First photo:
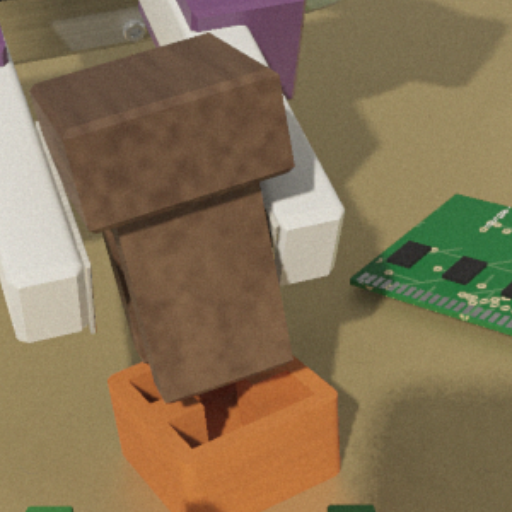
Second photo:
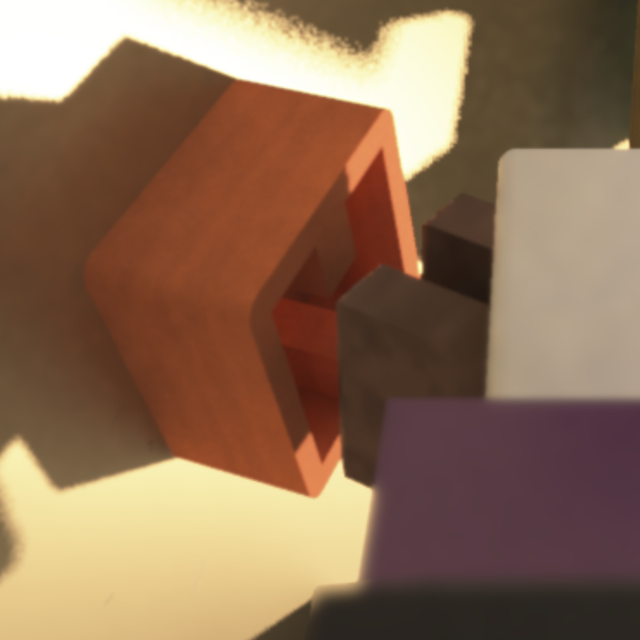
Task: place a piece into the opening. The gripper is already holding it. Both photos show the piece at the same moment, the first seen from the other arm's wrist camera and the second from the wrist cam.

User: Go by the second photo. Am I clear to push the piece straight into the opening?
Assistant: No. Swing the piece's back end 7 degrees toward the top of the picture and 3 degrees further from the camera, pivoting on its leading end. Turn it 12 degrees anticlockwise, as seen from its back end. Move the piece 1 mm toward the top of the picture and 1 mm further from the camera. Then push it straight in.
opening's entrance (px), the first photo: (219, 386)
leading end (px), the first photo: (211, 358)
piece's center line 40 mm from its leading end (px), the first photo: (157, 133)
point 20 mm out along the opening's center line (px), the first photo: (206, 288)
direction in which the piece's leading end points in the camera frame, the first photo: [0.21, 0.81, 0.55]
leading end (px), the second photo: (393, 330)
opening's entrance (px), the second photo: (351, 309)
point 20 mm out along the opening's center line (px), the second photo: (531, 355)
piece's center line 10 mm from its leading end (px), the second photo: (478, 365)
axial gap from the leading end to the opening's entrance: 5 mm
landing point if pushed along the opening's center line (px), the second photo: (346, 318)
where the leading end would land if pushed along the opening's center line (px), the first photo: (215, 383)
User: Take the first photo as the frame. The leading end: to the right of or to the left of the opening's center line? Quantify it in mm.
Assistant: left, 1 mm
